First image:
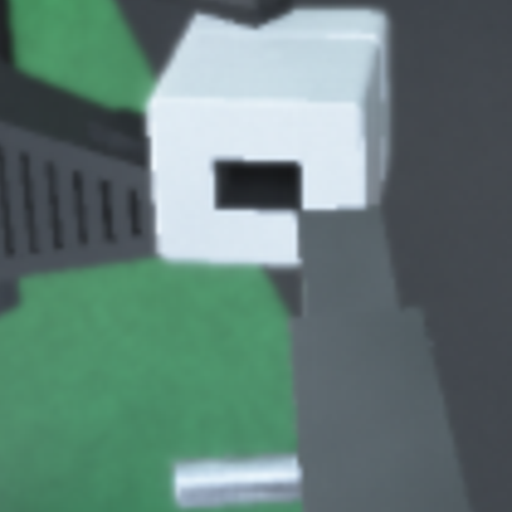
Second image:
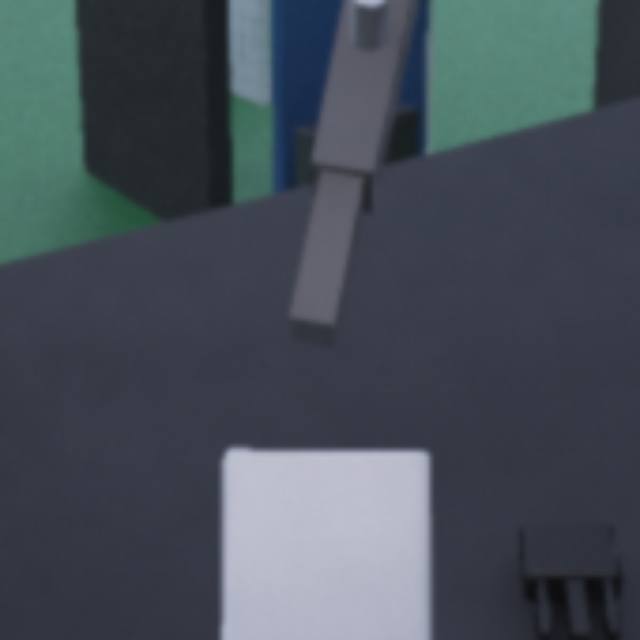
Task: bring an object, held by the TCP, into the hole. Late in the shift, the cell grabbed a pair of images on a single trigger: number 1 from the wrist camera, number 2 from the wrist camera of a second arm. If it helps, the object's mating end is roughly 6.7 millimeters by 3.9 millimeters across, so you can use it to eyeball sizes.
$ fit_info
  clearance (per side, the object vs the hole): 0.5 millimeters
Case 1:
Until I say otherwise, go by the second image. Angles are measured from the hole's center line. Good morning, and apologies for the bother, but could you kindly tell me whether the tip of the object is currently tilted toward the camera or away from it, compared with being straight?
Toward
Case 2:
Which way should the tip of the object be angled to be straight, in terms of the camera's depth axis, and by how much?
Away from the camera, 10.6°
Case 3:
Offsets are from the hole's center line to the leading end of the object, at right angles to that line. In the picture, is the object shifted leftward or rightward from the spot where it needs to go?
It's shifted leftward.
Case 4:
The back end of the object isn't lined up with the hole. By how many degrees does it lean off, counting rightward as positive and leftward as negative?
+10.5°
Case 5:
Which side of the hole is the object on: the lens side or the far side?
the far side
